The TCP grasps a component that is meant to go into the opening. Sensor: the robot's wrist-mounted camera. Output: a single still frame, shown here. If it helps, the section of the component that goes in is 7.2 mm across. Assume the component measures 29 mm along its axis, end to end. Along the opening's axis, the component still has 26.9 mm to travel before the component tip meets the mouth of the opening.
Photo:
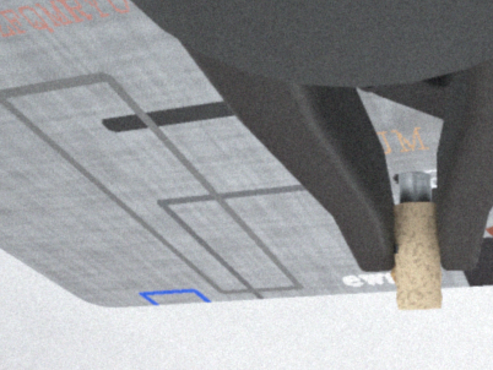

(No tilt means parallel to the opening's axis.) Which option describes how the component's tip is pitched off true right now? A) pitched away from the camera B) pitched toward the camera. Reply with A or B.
B
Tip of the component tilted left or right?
Left
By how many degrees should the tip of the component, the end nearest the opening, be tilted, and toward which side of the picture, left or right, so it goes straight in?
9° to the right
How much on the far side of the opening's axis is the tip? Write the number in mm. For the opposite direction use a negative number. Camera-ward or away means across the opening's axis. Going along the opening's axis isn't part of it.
2.0
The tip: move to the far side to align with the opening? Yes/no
No
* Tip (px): (414, 175)
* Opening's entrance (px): (436, 74)
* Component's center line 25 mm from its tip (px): (418, 289)
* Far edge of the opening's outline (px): (434, 86)
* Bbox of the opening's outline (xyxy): [420, 61, 452, 86]
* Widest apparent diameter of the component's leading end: 33 px
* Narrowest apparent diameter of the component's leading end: 8 px
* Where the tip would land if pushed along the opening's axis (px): (425, 79)
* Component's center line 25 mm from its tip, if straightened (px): (403, 274)
